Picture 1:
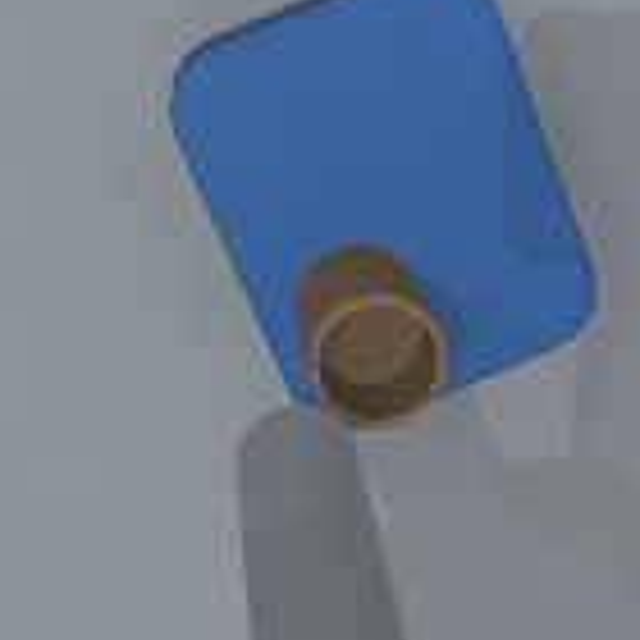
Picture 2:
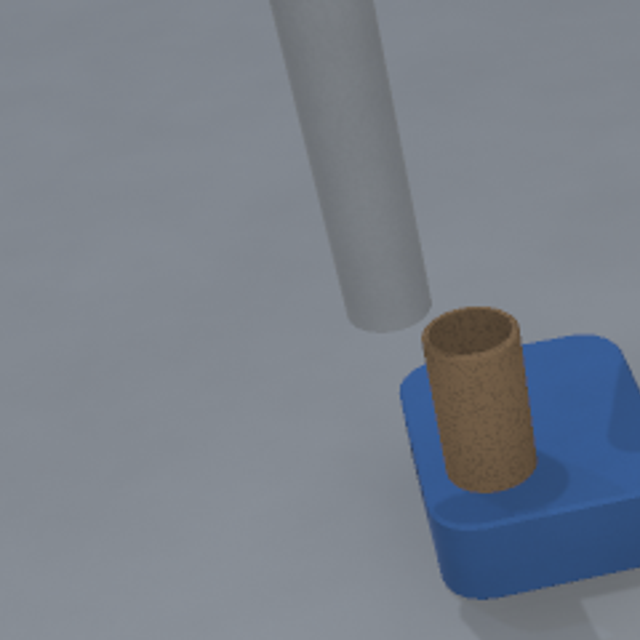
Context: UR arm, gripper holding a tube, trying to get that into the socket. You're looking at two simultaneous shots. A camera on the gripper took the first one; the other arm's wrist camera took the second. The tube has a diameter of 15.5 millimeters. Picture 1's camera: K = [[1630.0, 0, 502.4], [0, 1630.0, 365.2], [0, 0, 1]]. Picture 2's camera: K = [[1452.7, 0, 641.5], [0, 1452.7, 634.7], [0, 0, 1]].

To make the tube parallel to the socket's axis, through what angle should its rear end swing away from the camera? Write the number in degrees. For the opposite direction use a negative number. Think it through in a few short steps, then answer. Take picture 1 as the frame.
Tip at [297, 461]
30 mm back along its center line: [316, 571]
If it were straight, that would be at [312, 553]
The difference has a component of 19.3 px farther from the camera
At about 8.38 px/mm, that's 19.3 / 8.38 = 2.3 mm
Its rear end leans asin(2.3 / 30) = 4° that way, so its tip points closer to the camera
Final answer: -4
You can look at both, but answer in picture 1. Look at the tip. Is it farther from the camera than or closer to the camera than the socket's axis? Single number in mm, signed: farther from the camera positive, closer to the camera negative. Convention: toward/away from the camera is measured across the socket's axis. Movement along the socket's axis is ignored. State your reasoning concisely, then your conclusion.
Picture 1: tip at [297, 461], socket at [378, 363]
Picture 2: tip at [389, 306], socket at [470, 331]
Let g be the gap along the axis, d the offset away from picture 1's camera, and s the offset to the right in picture 1
s ≈ -13.3 mm
In picture 1 it looks 8.2 mm out along the axis: 0.3 g + 0.95 d + 0.1 s = 8.2
In picture 2 it looks 6.3 mm out along the axis: 0.86 g - 0.52 d - 0.03 s = 6.3
Solving: g = 10.9 mm, d = 6.6 mm
Final answer: 6.6
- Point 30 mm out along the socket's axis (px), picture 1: [405, 435]
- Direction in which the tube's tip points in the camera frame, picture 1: [-0.19, -0.35, 0.92]
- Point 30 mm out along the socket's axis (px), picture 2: [446, 183]
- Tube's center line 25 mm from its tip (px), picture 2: [361, 183]
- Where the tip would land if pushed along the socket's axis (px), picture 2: [399, 357]
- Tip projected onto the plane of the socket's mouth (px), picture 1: [292, 434]
